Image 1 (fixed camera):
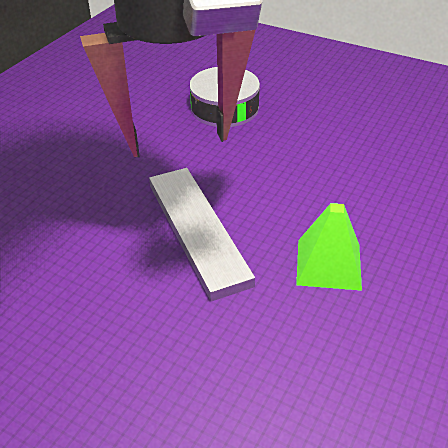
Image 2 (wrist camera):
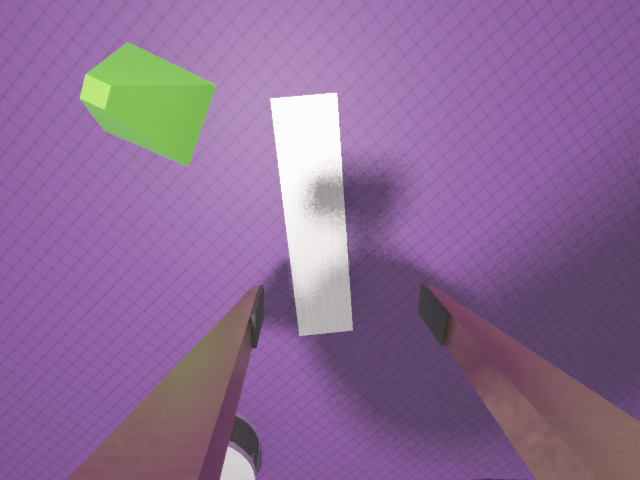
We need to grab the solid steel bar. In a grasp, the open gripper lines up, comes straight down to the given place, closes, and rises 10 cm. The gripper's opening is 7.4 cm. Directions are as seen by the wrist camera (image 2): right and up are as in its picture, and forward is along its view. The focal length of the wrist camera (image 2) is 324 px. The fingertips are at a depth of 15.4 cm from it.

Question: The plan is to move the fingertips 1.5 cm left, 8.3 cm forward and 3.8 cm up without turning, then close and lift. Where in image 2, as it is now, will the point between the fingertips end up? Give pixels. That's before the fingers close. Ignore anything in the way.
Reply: [314, 225]

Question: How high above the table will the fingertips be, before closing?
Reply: 0.7 cm

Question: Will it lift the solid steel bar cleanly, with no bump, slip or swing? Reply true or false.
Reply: true

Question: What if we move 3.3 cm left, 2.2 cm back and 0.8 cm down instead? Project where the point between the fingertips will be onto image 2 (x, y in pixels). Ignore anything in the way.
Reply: [266, 329]

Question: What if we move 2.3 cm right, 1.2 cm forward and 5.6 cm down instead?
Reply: [386, 402]
